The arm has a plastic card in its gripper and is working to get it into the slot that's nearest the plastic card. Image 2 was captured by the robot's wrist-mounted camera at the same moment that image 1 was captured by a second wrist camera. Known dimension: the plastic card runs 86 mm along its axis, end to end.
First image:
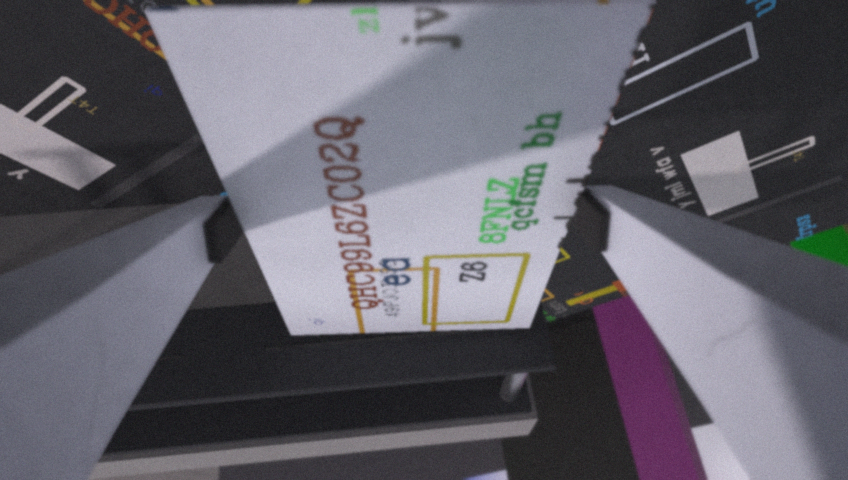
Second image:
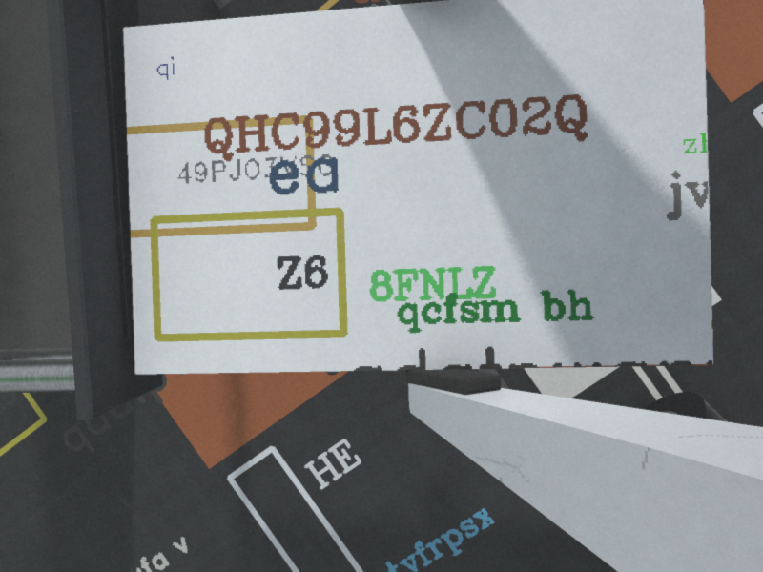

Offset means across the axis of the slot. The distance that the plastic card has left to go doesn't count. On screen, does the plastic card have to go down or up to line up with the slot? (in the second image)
Up

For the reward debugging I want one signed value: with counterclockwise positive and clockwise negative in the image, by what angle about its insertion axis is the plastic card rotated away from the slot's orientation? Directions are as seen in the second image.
-4°
